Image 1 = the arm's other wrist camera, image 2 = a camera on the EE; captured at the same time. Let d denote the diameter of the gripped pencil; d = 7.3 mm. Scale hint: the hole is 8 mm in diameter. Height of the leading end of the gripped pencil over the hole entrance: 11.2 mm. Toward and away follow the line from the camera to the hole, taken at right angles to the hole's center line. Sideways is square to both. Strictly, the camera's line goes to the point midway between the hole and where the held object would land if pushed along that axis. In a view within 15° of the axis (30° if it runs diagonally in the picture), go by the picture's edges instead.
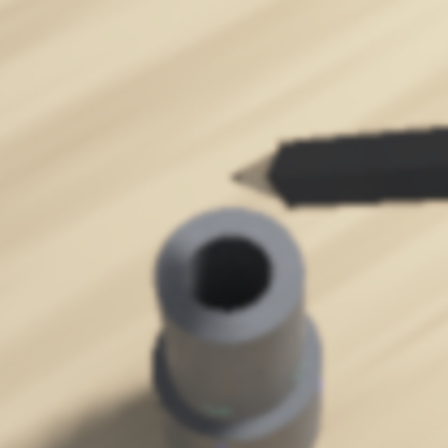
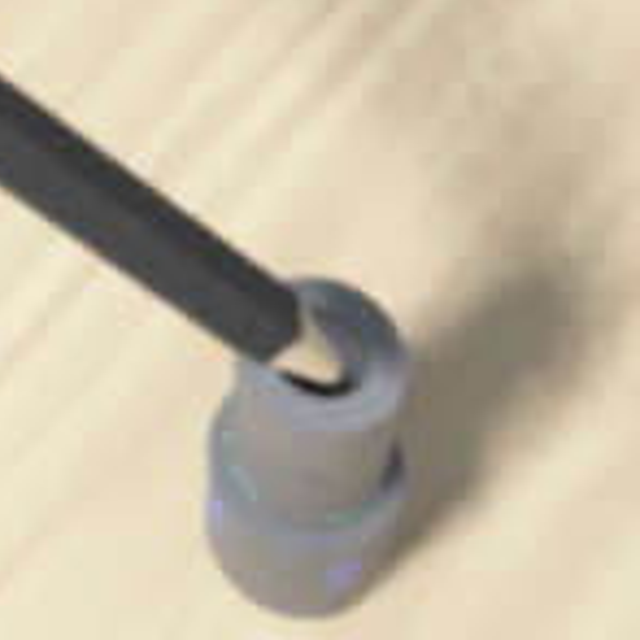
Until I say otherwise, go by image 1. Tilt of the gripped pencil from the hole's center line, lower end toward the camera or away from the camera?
away
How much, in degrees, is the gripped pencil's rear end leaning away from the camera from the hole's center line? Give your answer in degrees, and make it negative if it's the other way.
-19.6
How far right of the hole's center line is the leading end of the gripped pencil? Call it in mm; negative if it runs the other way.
1.1
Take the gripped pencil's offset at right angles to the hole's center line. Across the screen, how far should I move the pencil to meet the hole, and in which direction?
1.1 mm to the left
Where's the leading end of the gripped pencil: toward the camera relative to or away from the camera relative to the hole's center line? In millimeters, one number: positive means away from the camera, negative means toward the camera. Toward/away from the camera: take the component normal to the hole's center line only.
6.0
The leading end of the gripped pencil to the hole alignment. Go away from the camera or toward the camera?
toward
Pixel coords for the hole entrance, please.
(229, 273)
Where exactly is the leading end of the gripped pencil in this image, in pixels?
(234, 177)
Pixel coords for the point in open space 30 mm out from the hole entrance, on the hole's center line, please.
(220, 173)
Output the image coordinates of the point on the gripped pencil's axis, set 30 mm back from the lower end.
(407, 165)
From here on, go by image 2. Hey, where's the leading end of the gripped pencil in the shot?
(349, 383)
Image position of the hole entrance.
(320, 352)
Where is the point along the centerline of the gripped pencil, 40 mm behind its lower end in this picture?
(55, 171)
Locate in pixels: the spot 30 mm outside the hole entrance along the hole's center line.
(338, 230)
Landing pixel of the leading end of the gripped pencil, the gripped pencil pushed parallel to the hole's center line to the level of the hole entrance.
(342, 423)
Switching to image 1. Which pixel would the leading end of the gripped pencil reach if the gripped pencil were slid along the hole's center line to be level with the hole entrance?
(237, 214)
